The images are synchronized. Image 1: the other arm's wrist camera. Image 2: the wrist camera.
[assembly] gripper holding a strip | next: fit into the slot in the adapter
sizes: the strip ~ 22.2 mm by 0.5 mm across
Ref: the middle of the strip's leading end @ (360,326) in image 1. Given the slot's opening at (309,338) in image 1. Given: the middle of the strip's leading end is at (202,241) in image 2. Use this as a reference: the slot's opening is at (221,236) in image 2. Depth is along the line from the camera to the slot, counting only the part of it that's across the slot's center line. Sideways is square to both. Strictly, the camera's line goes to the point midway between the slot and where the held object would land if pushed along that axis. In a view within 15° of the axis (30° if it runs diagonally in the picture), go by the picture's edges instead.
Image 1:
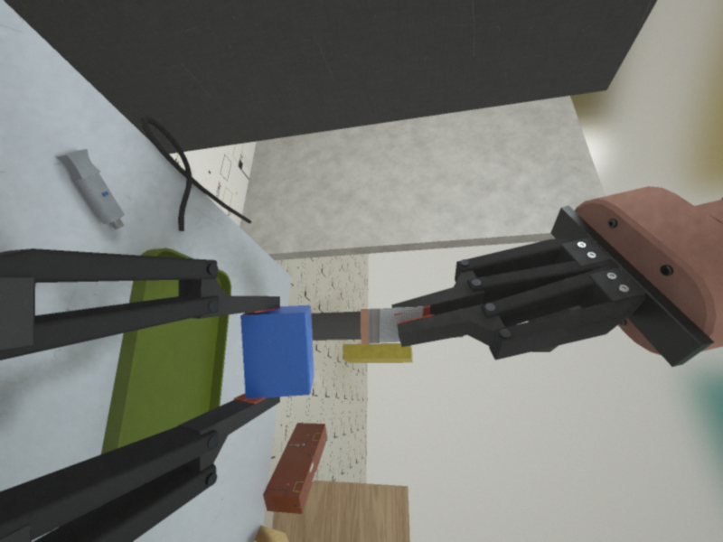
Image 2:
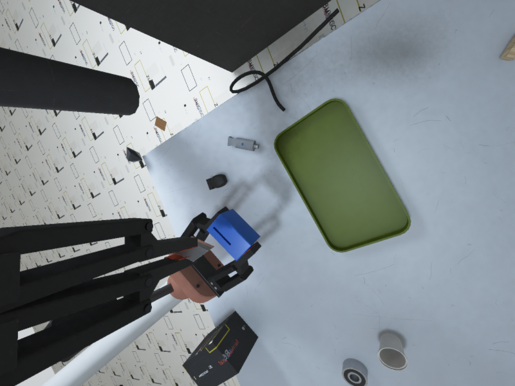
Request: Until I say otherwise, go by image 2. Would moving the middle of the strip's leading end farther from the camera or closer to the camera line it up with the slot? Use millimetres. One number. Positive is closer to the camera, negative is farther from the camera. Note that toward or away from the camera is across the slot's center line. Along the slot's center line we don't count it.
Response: 3.2

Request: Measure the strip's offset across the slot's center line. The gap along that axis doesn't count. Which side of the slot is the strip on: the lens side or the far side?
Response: the far side

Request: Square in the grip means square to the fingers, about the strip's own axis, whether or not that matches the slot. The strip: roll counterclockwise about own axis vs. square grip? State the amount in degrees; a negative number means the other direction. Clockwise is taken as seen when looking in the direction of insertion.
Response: -20.1

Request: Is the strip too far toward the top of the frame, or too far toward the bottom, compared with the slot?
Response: Too far toward the top

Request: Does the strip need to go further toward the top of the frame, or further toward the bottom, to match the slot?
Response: Further toward the bottom

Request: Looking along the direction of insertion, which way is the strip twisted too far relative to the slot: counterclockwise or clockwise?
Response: counterclockwise

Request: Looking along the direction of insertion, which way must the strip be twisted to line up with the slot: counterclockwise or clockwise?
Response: clockwise
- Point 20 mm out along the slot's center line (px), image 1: (347,336)
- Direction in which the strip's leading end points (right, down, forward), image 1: [-1.00, 0.03, -0.05]
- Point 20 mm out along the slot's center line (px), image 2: (212,242)
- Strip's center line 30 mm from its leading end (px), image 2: (182,254)
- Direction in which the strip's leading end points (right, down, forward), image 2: [0.27, -0.10, 0.96]
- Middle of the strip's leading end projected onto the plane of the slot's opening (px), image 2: (216,233)
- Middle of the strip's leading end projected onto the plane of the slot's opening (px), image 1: (308,329)

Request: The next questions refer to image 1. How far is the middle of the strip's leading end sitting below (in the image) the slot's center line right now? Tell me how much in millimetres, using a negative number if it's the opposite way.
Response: -4.7

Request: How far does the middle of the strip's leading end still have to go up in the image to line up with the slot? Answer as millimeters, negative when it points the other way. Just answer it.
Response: -4.7
